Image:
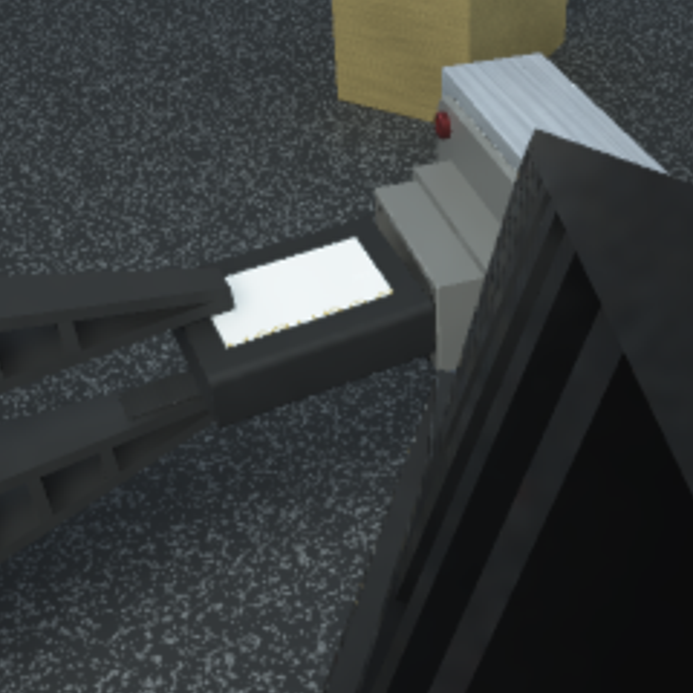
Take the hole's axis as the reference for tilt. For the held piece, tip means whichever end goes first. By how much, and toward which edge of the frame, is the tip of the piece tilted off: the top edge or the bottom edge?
5.9° toward the top edge

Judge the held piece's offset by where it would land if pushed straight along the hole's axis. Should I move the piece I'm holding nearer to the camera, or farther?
I should move it farther.

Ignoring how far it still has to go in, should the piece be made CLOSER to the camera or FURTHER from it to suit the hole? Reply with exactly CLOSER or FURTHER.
FURTHER

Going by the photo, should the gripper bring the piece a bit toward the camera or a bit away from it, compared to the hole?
A bit away from the camera, 3.3 mm.

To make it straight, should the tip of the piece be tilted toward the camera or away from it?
The tip should be tilted 2.7° toward the camera.

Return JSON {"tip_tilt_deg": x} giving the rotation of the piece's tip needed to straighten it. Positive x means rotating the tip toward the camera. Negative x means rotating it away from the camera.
{"tip_tilt_deg": 2.7}
